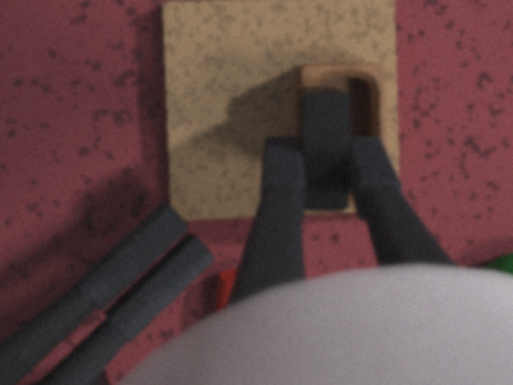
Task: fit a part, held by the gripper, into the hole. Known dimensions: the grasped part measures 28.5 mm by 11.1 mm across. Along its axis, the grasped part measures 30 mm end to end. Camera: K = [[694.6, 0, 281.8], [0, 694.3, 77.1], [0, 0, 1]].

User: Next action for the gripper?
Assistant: Tilt the part's back end 3.2° to the right, pivoting on its leading end. Turn it 2.2° anticlockwise, as seen from its back end. Move the part 8 mm to the right. Then guide it straight in.
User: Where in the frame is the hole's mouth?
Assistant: [345, 137]
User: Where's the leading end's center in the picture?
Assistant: [318, 136]
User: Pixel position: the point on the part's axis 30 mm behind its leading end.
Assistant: [326, 152]
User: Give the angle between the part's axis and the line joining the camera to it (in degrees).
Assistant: 7.8°
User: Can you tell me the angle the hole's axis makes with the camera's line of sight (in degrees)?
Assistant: 11.3°
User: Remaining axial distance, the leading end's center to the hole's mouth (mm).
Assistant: Can't tell exactly from nearly end-on: roughly 0 to 8 mm. A side view would settle it.
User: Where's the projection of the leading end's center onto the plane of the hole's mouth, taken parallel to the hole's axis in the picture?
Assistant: [318, 136]
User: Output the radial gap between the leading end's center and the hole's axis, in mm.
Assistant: 8 mm
